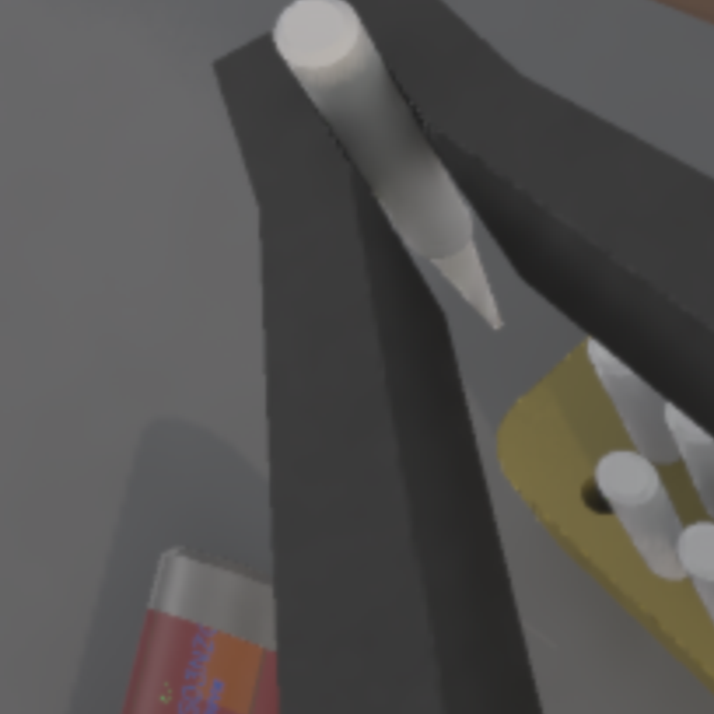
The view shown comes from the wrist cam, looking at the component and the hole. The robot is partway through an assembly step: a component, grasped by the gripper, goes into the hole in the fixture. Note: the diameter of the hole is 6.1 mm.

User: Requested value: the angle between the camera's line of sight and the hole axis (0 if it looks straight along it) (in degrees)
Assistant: 14

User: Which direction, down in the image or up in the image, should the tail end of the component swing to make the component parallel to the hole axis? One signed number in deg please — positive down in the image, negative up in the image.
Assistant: 0

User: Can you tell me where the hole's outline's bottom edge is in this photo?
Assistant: (609, 514)

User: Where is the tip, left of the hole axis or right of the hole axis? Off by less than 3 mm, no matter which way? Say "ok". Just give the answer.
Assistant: ok

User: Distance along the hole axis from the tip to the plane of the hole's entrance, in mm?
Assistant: Can't tell exactly when looking along the axis: about 63 to 94 mm. A side view would help.

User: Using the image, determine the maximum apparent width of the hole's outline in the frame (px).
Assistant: 46

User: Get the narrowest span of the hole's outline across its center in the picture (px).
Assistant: 38

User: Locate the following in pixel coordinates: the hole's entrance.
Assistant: (602, 494)

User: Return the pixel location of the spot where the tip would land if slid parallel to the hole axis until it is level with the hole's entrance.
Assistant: (601, 494)

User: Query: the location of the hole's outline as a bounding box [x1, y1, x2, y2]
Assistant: [580, 475, 625, 515]

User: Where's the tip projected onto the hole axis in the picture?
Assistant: (498, 325)

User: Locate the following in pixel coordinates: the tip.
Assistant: (496, 324)

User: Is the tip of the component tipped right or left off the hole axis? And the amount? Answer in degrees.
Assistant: 0 deg
